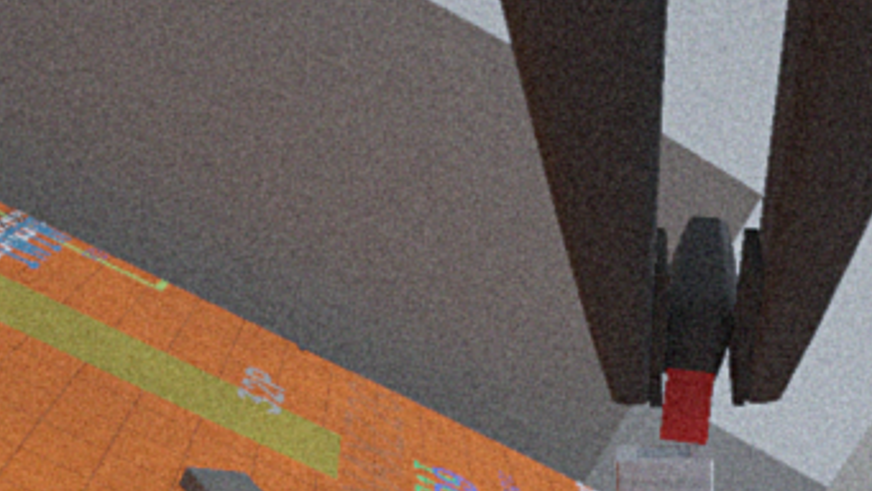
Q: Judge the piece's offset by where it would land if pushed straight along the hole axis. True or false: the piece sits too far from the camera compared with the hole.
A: True

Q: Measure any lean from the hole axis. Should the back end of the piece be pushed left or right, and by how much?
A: Left, 6°

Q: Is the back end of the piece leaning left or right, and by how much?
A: Right, 6°

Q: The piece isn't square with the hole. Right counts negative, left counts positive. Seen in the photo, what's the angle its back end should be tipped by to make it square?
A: 6°

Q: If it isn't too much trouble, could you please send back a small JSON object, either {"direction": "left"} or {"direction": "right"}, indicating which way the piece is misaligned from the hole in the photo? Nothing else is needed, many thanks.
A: {"direction": "right"}

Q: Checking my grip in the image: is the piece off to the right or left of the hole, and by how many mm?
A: Right, 2.2 mm

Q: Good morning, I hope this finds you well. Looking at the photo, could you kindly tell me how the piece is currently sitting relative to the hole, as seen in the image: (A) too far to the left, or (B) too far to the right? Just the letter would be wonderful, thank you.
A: B
